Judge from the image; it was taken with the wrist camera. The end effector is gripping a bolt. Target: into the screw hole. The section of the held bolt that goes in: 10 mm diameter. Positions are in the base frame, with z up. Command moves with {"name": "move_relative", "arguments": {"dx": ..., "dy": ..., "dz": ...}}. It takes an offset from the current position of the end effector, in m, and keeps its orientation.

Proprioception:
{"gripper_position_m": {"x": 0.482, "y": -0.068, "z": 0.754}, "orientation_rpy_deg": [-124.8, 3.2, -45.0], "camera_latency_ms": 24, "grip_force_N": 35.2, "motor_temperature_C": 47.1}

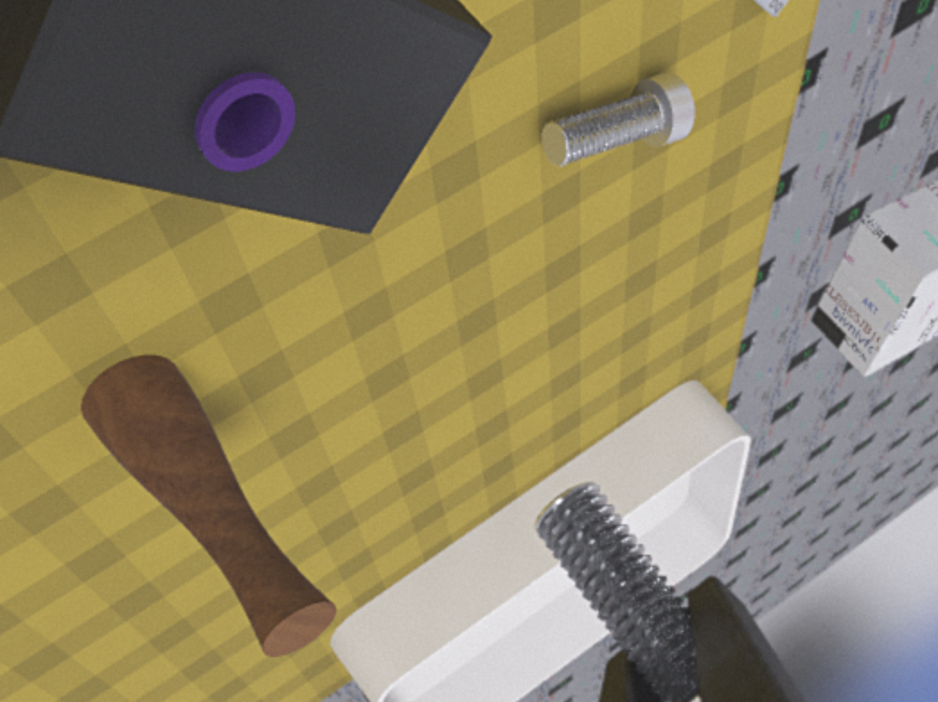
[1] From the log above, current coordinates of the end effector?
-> {"x": 0.482, "y": -0.068, "z": 0.754}
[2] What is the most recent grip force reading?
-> 35.2 N
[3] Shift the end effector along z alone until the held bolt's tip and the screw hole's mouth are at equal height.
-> {"name": "move_relative", "arguments": {"dx": 0.000, "dy": 0.000, "dz": -0.080}}
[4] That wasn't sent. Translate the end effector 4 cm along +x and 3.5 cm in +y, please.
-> {"name": "move_relative", "arguments": {"dx": 0.040, "dy": 0.035, "dz": 0.000}}
